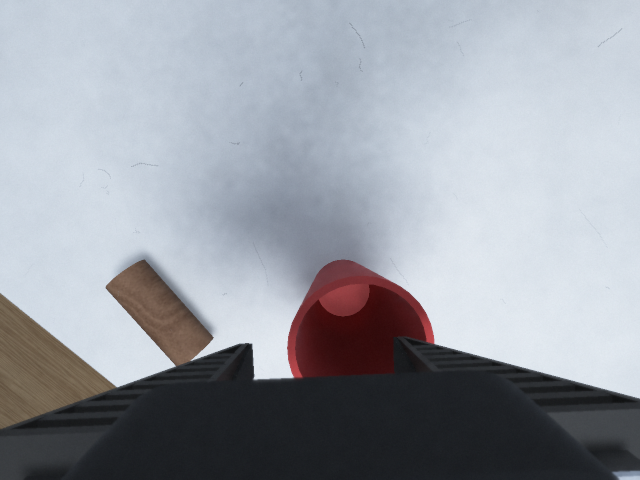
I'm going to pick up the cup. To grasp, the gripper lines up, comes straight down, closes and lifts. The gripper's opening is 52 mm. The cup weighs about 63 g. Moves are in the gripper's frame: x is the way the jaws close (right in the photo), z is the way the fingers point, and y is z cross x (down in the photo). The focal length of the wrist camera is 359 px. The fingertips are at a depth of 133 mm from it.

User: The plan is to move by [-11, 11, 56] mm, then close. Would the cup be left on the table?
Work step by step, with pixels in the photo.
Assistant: Open fingertips: [252, 334] and [350, 330]
Their height above the table: 79 mm
Way in: clear.
The fingers overlap it by 32 mm from their tips.
Width at the pads: 7 mm
Once gripped, the pads press on it about 10° from head-on.
Weight: about 63 g
Center of mass: [349, 310], 29 mm horizontally from the middle of where it's gripped
The pads can hold that.
Answer: No.
